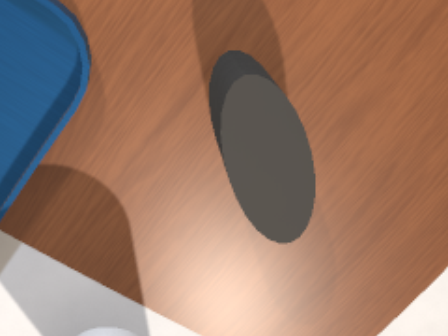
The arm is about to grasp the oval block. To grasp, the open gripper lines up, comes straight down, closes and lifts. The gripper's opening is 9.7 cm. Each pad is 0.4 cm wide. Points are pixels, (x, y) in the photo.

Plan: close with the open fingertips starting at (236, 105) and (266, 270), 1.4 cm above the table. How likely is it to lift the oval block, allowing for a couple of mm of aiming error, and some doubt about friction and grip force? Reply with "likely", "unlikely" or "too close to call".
unlikely
